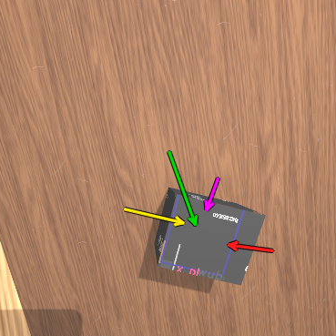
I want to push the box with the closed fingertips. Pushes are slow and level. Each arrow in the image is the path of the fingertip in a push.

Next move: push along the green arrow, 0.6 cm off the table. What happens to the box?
It slides, and turns counterclockwise by about 15° (seen from above).
